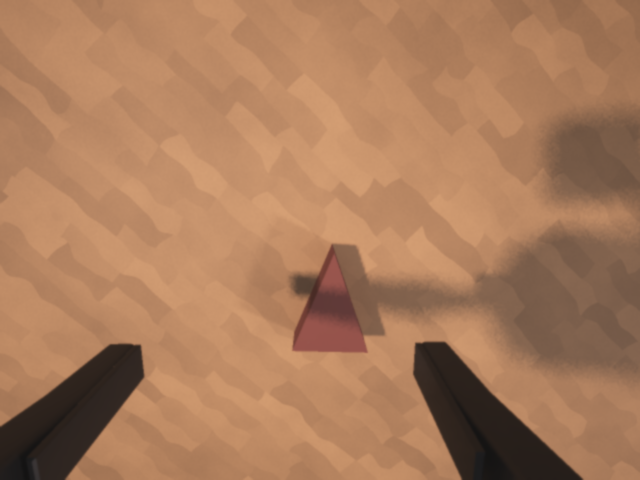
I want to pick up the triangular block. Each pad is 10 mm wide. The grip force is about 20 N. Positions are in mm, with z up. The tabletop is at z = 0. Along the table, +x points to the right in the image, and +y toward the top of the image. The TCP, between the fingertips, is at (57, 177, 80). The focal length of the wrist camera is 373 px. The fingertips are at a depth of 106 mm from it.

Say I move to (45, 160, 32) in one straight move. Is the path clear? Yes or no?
Yes

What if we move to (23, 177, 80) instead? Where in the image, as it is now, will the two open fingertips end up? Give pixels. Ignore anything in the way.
(20, 361) and (293, 359)

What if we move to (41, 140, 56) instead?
(139, 418) and (348, 415)
